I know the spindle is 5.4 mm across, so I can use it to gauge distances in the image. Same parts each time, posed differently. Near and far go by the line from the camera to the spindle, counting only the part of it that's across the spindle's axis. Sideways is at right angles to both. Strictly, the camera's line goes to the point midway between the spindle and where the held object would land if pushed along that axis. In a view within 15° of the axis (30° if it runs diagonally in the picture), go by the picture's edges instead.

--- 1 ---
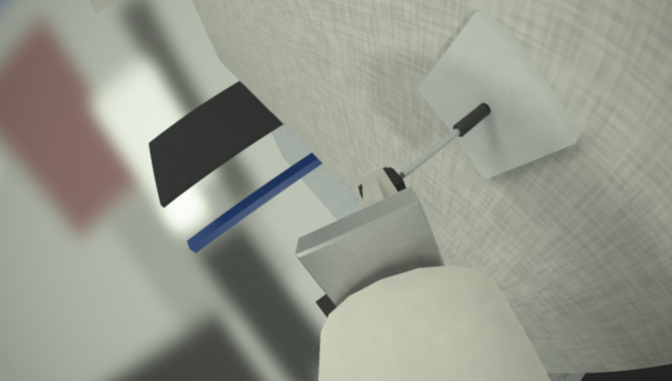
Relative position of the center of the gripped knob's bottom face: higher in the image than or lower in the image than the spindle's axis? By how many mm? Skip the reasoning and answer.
0.0 mm
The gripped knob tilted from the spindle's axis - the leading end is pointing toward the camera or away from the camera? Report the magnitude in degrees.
0°
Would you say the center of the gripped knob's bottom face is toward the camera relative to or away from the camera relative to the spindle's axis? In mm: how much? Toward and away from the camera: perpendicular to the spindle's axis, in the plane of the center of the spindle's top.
0.0 mm
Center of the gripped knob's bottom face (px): [395, 180]
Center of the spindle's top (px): [401, 175]
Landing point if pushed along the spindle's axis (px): [401, 175]
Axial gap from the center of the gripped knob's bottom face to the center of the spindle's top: 5.7 mm

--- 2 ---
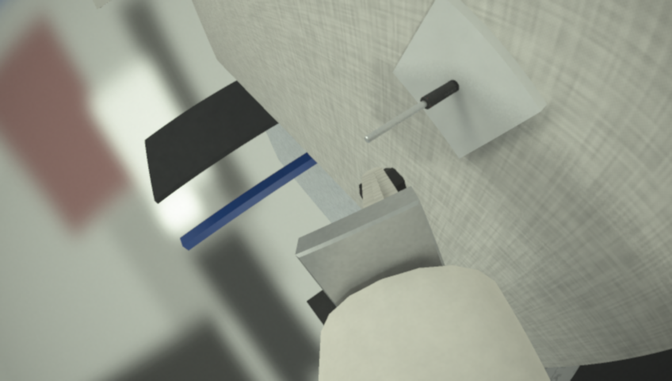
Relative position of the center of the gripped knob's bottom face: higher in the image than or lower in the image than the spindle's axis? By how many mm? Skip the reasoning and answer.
Lower, 33.1 mm
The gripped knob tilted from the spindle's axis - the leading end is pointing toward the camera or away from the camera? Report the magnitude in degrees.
Away, 4°
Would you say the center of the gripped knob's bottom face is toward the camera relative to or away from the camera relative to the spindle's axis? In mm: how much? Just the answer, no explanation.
Toward, 10.1 mm
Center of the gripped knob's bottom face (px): [395, 181]
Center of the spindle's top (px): [366, 140]
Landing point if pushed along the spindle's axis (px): [400, 178]
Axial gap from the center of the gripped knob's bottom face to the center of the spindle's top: 4.3 mm

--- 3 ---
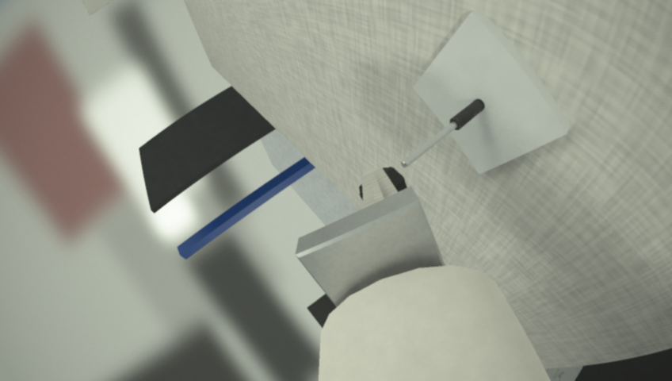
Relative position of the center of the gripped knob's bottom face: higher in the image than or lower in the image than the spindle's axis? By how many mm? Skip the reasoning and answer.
Lower, 4.6 mm
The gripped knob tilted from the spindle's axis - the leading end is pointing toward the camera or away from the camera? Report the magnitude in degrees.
Away, 5°
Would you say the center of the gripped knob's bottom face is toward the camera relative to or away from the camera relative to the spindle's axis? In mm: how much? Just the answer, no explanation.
Toward, 1.6 mm
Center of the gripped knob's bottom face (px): [394, 180]
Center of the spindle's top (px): [403, 165]
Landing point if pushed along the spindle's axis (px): [408, 169]
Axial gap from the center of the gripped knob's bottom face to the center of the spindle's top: 12.7 mm

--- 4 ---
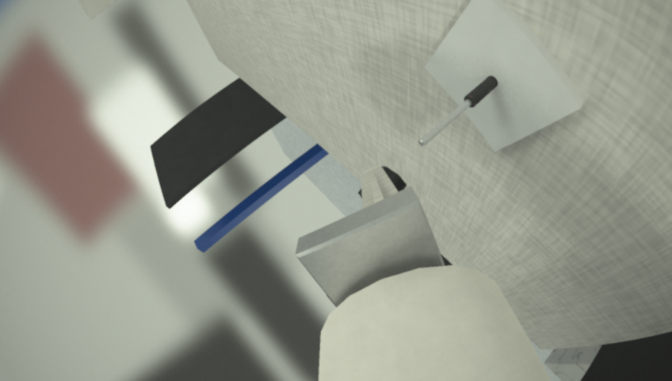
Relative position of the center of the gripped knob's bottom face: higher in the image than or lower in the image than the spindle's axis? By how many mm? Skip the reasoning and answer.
Lower, 4.2 mm
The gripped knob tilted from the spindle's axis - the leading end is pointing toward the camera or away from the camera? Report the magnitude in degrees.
Toward, 6°
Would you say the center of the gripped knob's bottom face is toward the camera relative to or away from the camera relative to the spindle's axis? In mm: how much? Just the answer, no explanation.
Away, 2.1 mm
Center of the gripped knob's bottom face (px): [392, 176]
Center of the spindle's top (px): [420, 143]
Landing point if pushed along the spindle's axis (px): [423, 149]
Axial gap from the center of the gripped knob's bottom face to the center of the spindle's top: 29.7 mm

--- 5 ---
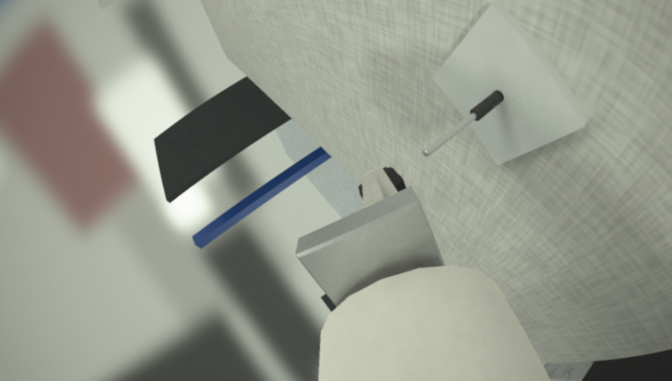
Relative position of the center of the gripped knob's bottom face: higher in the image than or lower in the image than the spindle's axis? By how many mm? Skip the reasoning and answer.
Lower, 1.7 mm
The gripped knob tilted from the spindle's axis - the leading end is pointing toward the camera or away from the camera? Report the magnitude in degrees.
Away, 1°
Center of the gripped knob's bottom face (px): [395, 180]
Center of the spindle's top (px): [425, 154]
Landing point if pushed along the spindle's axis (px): [426, 156]
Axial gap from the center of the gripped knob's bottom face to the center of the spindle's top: 29.0 mm

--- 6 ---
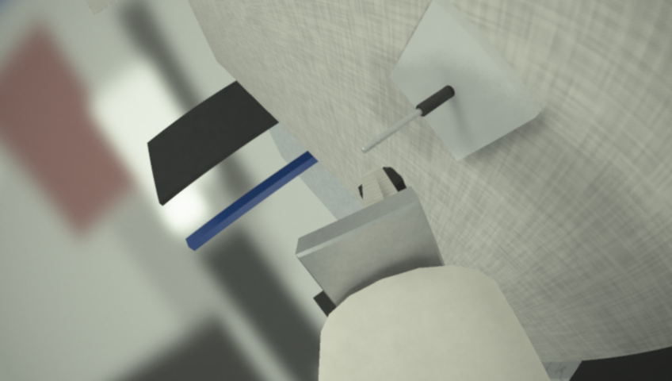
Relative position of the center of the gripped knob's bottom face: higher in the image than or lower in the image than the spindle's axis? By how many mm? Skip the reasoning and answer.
Lower, 27.8 mm
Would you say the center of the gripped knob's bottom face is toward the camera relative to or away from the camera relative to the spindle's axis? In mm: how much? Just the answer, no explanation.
Toward, 17.5 mm
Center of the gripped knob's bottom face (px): [395, 179]
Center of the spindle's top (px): [362, 150]
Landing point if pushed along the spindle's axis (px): [396, 178]
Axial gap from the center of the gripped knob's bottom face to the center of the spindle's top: 1.1 mm

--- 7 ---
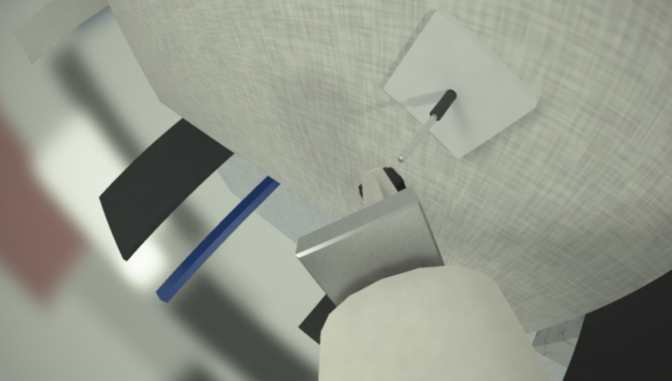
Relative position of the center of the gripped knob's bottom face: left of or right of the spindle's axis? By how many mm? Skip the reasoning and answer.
Right, 5.4 mm
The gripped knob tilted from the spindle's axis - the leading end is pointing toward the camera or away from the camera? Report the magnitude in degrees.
Toward, 9°
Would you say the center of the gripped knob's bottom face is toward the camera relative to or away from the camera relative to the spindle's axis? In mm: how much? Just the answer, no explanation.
Toward, 8.6 mm
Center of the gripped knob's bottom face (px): [395, 180]
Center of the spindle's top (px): [400, 160]
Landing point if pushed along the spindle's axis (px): [411, 159]
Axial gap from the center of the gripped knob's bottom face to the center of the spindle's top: 21.2 mm

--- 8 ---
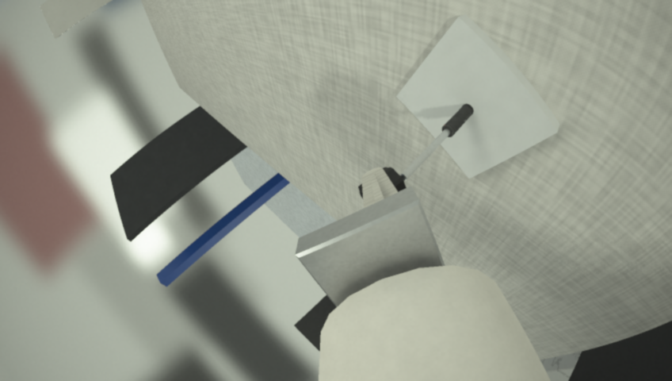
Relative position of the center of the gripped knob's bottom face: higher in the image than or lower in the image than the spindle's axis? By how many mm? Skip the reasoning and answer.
Higher, 2.1 mm
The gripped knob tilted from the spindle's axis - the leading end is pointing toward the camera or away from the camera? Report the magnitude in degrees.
Toward, 8°
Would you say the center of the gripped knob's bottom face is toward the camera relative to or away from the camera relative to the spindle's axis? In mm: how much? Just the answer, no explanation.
Away, 0.4 mm
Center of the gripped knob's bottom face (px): [395, 180]
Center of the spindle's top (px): [402, 177]
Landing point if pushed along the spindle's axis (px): [400, 175]
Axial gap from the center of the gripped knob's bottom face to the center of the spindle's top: 5.1 mm
